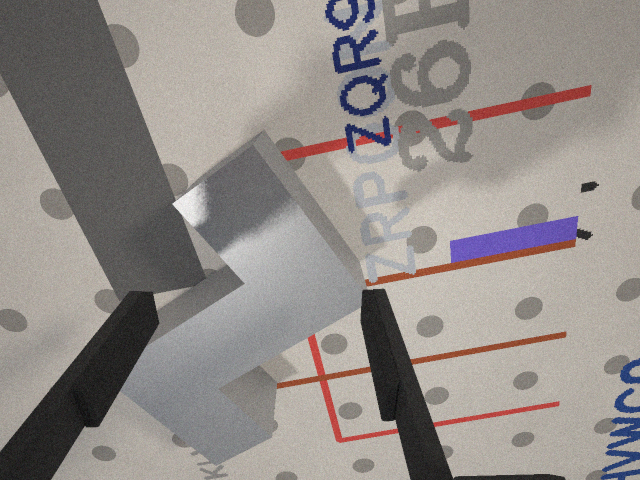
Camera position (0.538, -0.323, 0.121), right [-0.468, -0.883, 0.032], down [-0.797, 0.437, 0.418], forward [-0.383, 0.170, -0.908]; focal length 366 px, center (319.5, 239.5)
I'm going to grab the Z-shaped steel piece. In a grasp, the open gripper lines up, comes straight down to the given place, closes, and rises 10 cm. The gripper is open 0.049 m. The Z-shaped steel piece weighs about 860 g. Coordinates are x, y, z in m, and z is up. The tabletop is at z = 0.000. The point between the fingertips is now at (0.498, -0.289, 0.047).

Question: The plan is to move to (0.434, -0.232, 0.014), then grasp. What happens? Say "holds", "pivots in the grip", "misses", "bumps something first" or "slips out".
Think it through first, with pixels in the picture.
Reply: Open fingertips: (174, 428) and (292, 426)
Their height above the table: 0.014 m
Way in: clear.
The fingers overlap it by 0.012 m from their tips.
They meet a corner or a slope.
That's too steep for friction to hold.
Answer: slips out

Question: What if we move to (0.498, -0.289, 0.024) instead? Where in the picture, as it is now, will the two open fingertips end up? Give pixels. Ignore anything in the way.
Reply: (186, 260) and (350, 259)

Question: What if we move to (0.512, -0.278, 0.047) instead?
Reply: (82, 281) and (296, 279)

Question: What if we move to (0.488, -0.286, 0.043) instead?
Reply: (179, 333) and (365, 330)

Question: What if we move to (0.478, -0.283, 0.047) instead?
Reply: (188, 371) and (373, 368)

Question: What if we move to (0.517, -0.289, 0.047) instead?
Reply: (101, 244) and (325, 243)
